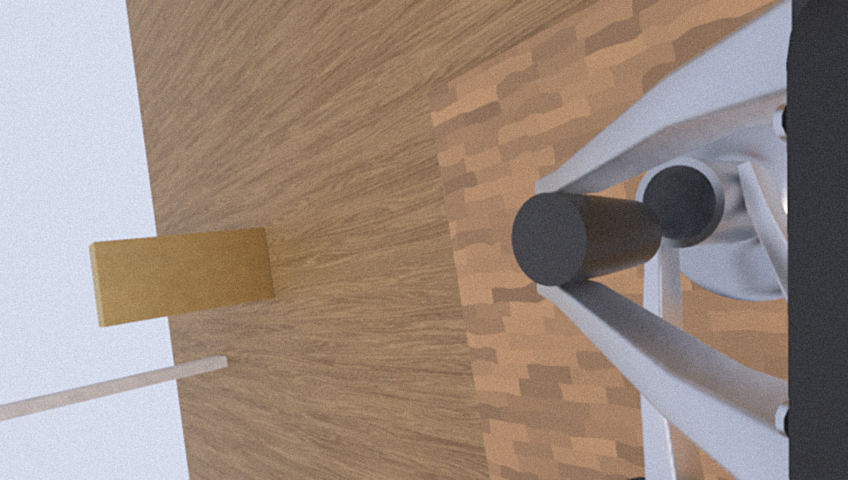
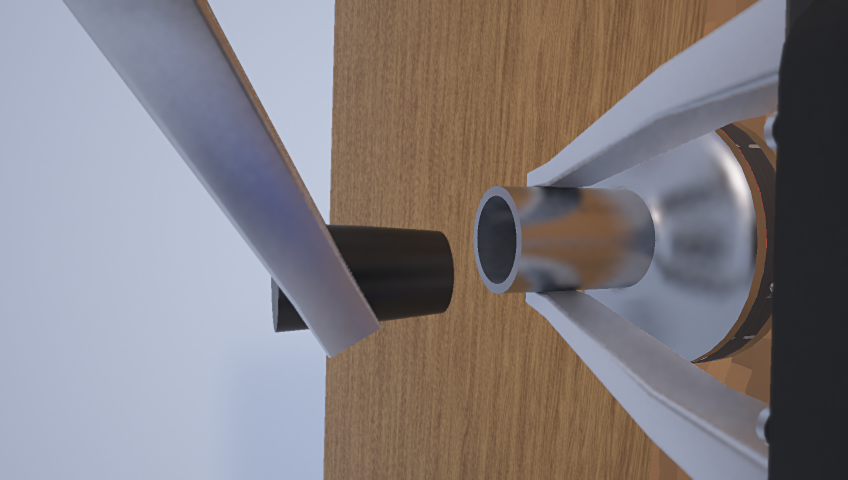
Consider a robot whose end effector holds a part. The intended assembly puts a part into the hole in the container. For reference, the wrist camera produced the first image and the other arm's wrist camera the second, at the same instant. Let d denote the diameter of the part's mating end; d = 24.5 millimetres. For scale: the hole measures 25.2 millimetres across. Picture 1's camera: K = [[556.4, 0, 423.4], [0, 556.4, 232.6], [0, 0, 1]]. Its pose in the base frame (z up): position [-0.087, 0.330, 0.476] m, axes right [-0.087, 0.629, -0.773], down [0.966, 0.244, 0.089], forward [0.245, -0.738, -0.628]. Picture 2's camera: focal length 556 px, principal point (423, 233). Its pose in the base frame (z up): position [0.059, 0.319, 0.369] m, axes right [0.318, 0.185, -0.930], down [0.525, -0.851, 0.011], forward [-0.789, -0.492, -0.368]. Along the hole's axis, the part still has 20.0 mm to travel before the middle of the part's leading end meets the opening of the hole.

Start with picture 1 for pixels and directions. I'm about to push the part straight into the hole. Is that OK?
Not yet. Shift the part 9.4 mm up in the image and 5.7 mm towards the camera. Then guide it straight in.
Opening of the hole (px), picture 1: (677, 202)
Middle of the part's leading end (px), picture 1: (630, 233)
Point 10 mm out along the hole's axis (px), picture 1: (661, 202)
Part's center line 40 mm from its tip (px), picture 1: (550, 239)
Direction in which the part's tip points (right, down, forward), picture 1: [0.78, -0.04, 0.62]
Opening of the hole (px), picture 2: (495, 239)
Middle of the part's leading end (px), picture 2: (438, 271)
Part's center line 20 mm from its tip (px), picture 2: (363, 274)
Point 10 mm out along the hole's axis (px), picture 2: (463, 240)
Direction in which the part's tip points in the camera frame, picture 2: [0.95, -0.01, 0.32]
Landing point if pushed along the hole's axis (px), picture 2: (507, 269)
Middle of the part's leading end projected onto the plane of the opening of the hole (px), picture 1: (662, 230)

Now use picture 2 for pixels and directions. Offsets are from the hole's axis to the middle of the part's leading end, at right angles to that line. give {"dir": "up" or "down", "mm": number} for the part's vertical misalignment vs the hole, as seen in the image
{"dir": "down", "mm": 8.4}
